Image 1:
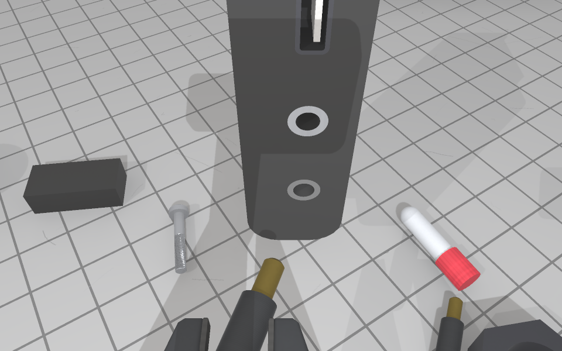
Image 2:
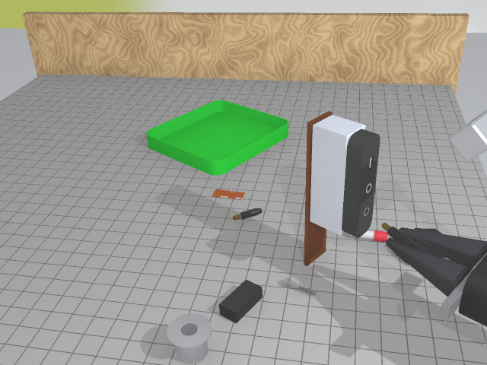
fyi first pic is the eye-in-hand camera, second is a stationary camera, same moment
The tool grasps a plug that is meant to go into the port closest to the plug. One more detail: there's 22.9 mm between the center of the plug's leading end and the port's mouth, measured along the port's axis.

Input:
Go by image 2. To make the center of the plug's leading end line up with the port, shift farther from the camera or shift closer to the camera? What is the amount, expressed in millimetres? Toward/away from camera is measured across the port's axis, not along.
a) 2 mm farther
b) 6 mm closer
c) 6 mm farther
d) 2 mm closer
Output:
c
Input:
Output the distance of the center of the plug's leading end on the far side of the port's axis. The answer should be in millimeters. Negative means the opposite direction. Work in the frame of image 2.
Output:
-6
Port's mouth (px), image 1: x=303, y=190
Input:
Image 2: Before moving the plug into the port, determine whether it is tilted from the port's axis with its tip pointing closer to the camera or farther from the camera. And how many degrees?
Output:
Farther, 16 degrees
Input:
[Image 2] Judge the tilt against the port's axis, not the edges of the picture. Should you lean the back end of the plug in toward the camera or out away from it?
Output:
away
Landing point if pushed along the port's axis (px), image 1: x=275, y=190
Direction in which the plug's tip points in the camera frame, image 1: [0.34, -0.71, 0.62]
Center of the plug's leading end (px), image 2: x=383, y=224
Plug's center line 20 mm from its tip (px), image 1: x=244, y=336
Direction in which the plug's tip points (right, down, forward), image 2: [-0.44, -0.44, 0.78]
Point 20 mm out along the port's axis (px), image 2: x=385, y=219
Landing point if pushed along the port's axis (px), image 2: x=361, y=215
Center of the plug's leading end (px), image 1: x=275, y=262
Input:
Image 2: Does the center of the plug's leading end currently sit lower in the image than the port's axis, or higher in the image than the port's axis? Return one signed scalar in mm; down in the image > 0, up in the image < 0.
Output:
+5
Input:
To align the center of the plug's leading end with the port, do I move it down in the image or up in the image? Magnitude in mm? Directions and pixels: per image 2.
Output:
Up, 5 mm
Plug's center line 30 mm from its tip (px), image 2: x=405, y=241
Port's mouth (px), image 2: x=366, y=211
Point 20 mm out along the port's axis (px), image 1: x=306, y=251
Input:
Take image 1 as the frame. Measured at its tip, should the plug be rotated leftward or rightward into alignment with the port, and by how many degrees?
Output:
Leftward, 20°
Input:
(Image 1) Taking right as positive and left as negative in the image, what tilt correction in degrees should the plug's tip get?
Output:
-20°
